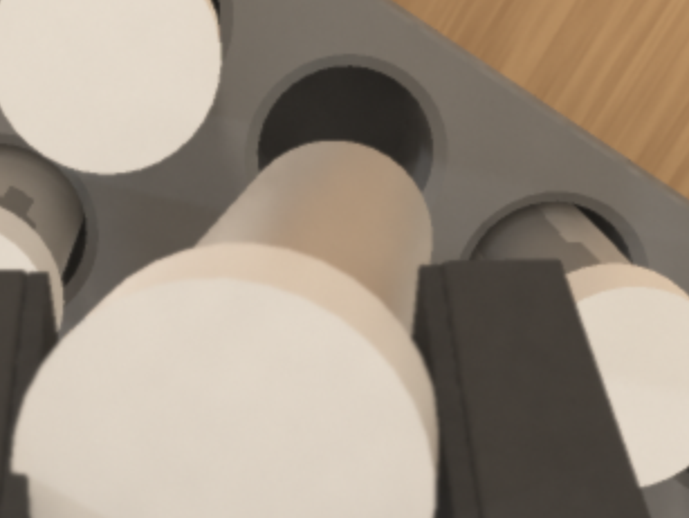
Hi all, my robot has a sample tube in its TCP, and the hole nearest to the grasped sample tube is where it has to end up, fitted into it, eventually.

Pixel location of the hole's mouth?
(346, 156)
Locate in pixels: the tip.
(334, 236)
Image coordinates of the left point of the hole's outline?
(257, 157)
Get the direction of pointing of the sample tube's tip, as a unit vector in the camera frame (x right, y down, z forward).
[0.15, -0.27, 0.95]
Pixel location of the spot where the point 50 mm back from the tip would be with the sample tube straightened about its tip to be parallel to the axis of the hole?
(384, 413)
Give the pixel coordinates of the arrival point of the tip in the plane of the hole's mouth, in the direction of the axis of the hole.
(310, 149)
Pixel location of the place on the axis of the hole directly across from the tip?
(381, 246)
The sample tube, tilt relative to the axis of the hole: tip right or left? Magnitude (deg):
Right, 9°
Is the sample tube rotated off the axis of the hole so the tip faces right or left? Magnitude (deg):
Right, 9°
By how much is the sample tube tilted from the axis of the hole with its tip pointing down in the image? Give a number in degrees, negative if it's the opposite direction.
+3
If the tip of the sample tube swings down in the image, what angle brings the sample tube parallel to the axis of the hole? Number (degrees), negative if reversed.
-3
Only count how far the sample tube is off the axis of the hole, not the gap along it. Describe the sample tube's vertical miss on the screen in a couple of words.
Too far up
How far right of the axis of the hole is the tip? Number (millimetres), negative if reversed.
-4.7
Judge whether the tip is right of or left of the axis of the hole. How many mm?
Left, 4.7 mm
